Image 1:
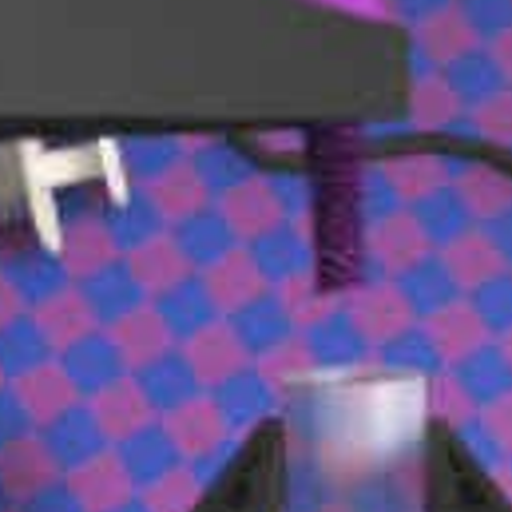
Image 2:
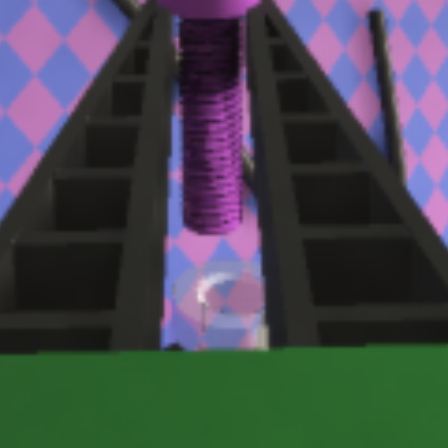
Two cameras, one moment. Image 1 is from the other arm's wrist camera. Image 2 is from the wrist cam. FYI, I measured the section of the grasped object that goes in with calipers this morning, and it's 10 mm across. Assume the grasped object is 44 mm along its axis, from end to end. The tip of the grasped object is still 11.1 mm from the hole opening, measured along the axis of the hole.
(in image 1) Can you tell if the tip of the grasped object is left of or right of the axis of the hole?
left
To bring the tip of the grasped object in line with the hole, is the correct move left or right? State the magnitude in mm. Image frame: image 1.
right, 1.1 mm
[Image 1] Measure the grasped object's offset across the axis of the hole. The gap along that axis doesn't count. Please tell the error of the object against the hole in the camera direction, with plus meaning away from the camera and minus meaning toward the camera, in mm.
+5.0 mm
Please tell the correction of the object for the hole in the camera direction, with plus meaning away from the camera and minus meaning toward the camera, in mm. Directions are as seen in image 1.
-5.0 mm
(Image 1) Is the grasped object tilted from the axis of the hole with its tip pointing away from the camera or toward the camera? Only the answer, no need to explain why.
toward
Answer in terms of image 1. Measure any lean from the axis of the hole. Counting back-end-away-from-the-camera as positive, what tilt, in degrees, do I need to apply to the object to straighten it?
-4 degrees
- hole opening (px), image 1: (350, 374)
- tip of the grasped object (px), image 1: (341, 294)
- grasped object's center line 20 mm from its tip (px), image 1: (334, 155)
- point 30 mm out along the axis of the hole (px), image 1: (345, 162)
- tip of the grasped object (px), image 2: (212, 222)
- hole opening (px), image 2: (235, 292)
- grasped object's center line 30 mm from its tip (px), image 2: (209, 47)
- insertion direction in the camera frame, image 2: [-0.05, 0.93, 0.36]
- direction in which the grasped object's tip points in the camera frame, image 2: [0.01, 0.94, 0.33]
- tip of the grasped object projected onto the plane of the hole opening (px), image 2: (209, 282)
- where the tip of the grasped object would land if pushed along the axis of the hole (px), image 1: (343, 370)
